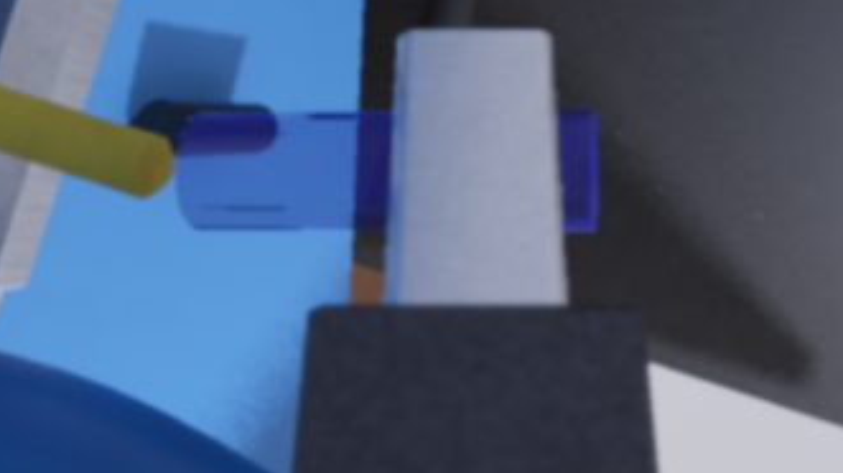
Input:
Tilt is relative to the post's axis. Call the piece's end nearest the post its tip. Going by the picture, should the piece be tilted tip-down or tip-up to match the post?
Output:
tip-up
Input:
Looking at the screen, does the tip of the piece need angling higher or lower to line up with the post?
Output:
Higher
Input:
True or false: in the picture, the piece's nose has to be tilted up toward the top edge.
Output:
True
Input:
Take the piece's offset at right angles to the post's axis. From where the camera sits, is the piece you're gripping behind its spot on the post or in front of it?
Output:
In front
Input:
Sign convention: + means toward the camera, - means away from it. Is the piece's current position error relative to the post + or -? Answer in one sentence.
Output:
The error is +.
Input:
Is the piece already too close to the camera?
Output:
Yes
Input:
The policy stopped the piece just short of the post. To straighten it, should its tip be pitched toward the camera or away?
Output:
Its tip should be pitched away from the camera.
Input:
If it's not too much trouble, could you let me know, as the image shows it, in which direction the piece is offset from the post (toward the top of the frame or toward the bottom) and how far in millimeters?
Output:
Toward the top of the frame, 1 mm
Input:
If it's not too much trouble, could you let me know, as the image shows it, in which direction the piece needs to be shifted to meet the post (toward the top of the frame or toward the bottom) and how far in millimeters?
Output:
Toward the bottom of the frame, 1 mm
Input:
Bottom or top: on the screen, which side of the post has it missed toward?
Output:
top
